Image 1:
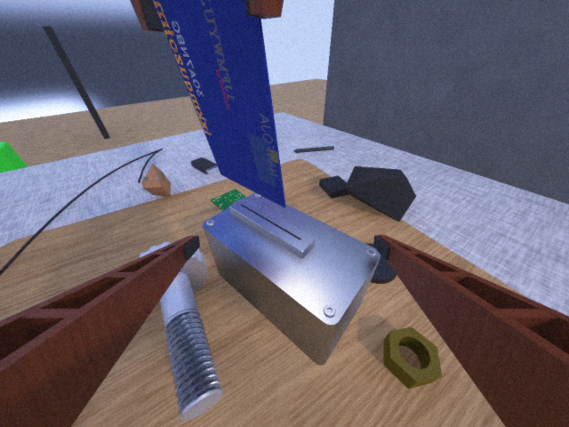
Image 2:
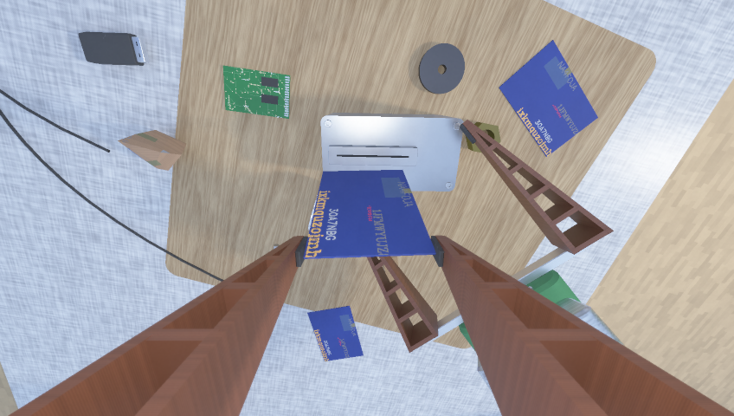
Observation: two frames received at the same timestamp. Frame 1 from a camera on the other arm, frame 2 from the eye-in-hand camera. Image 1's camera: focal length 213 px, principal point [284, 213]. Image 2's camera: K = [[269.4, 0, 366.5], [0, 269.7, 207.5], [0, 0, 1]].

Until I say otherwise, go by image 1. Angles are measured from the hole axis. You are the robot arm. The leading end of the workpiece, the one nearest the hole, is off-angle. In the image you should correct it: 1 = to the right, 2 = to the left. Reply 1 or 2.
2
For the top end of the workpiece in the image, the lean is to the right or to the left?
left
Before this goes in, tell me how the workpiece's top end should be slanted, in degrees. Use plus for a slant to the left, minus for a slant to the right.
-5.9°
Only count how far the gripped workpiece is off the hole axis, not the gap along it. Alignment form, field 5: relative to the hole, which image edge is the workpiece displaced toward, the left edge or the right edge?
Left edge
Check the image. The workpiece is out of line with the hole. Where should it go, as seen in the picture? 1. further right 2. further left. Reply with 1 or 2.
1
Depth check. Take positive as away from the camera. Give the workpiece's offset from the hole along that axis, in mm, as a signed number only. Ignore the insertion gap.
+2.1
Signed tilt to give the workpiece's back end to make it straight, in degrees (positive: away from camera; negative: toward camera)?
+8.0°
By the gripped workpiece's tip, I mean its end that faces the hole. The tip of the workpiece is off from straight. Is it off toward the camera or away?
away
